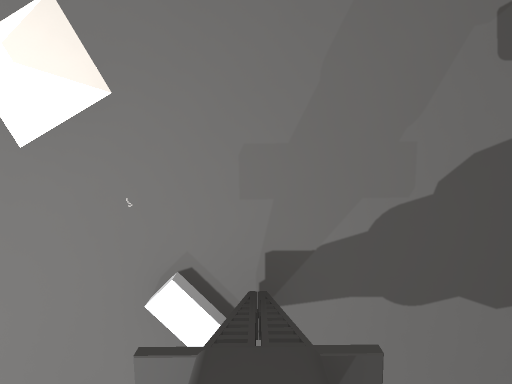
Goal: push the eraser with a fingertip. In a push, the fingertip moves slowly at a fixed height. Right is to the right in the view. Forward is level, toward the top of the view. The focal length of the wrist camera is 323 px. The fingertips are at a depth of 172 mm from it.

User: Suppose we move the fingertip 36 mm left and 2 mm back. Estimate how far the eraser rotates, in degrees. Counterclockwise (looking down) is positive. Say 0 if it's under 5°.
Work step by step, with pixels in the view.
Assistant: The push goes from (257, 303) to (189, 306).
In the view, it goes mostly left.
The center of mass is at (196, 321).
The push's line passes above the center of mass.
Pushing left, above the center of mass, turns it counterclockwise.
Answer: 14

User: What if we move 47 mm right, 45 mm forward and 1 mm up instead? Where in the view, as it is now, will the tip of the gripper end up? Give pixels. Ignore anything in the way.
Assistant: (348, 221)

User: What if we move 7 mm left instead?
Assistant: (244, 303)

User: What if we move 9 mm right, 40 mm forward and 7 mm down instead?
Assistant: (273, 227)

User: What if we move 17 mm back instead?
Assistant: (257, 333)
